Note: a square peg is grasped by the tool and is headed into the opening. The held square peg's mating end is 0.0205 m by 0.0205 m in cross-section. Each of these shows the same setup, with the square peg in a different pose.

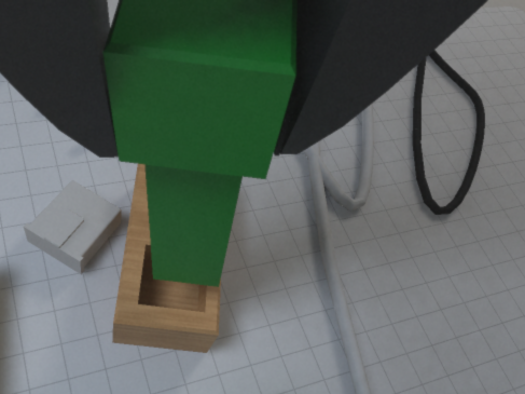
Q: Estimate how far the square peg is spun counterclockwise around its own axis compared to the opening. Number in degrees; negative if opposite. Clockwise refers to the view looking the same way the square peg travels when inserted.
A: -2.8
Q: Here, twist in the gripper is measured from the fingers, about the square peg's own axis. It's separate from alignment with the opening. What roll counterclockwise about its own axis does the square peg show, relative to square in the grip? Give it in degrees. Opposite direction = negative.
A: -10.3
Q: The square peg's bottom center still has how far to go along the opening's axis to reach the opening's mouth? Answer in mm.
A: 15.5 mm

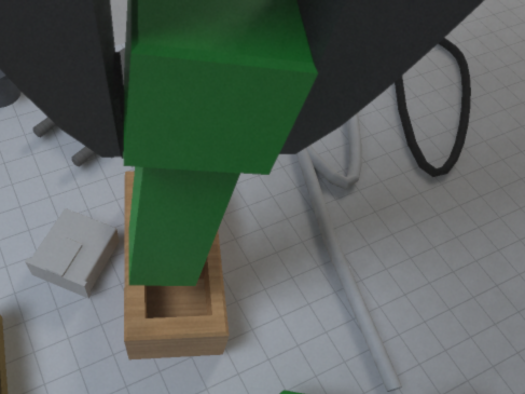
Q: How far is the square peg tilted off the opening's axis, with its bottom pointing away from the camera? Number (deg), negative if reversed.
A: -0.4
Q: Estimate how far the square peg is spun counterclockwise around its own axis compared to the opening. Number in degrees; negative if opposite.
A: 0.0
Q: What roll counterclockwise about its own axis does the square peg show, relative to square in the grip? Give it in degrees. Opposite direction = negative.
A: 0.0
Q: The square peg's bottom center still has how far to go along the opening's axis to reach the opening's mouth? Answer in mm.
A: 18.3 mm

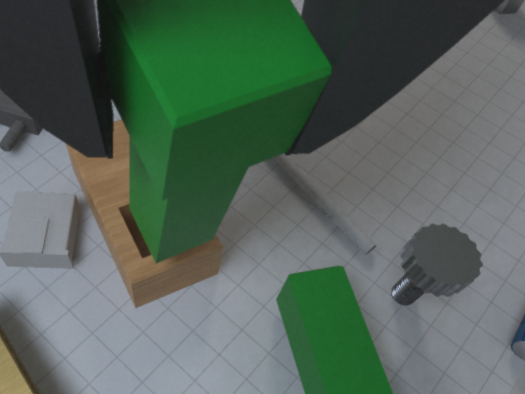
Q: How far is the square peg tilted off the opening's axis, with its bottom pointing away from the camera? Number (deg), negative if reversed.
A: +10.7
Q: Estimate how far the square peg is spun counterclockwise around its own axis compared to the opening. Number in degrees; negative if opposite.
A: +1.5
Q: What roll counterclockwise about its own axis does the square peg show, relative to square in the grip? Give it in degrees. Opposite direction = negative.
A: +22.9
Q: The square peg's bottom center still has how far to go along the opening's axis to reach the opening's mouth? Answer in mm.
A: 13.3 mm

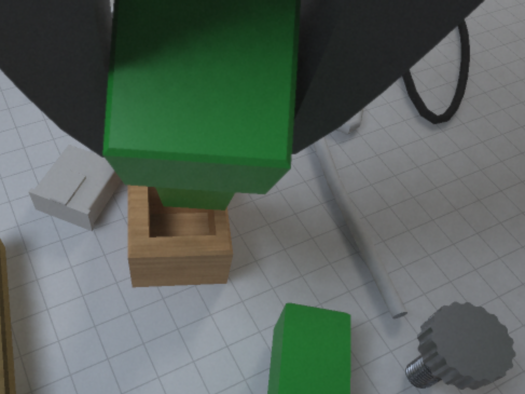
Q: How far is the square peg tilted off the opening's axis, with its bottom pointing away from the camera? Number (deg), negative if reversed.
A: +29.0
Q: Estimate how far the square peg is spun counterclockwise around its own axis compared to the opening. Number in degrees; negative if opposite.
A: -6.8
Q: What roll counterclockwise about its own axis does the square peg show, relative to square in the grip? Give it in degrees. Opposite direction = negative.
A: -5.9
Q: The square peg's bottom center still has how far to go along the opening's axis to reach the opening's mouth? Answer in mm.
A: 12.2 mm

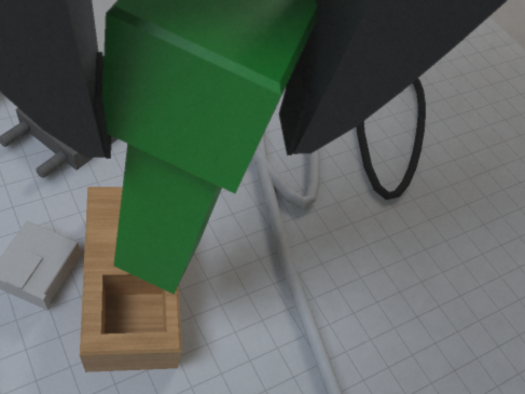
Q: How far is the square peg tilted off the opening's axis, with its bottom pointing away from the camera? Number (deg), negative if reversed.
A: -0.3
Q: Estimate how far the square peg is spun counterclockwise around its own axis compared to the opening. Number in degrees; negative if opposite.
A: -26.5
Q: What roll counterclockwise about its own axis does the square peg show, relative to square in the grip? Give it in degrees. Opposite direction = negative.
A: -26.5
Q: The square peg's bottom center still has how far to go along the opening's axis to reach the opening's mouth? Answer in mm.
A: 27.7 mm
